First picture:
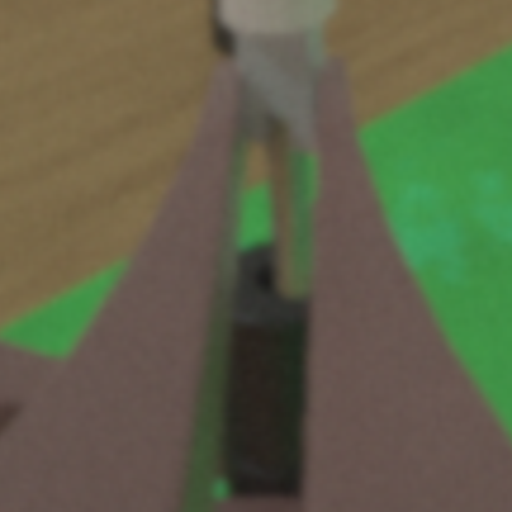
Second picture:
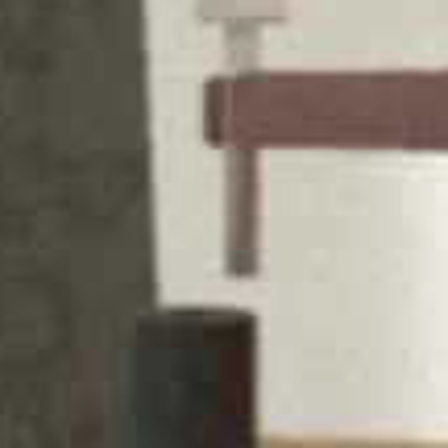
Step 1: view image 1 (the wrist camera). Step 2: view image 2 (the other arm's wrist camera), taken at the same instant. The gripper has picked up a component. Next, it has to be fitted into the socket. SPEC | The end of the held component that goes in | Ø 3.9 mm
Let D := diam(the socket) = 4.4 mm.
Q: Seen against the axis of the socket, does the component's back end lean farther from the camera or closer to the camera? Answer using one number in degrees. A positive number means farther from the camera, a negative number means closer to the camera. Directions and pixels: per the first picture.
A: 0

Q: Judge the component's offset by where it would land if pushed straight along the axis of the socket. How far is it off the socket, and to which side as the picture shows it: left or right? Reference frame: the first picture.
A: 1.7 mm to the right

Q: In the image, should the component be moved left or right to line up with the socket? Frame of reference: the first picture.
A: Left

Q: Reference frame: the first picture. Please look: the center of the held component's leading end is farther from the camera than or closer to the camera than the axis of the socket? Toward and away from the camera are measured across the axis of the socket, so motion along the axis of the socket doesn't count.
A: closer

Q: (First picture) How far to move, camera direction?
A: 5.9 mm away from the camera.
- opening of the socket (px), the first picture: [276, 277]
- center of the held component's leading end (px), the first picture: [295, 284]
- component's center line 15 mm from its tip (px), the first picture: [285, 133]
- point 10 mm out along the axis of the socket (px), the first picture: [269, 181]
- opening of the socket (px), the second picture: [194, 311]
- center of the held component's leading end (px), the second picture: [241, 277]
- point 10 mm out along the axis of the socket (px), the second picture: [195, 212]
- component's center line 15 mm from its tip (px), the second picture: [241, 133]
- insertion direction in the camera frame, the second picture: [0.00, 1.00, -0.08]
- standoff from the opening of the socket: 3.1 mm
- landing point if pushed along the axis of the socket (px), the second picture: [241, 307]
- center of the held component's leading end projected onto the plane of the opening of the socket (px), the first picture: [297, 314]

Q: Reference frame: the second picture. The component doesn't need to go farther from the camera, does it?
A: No, it doesn't.

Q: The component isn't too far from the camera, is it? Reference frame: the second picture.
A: Yes, it is.
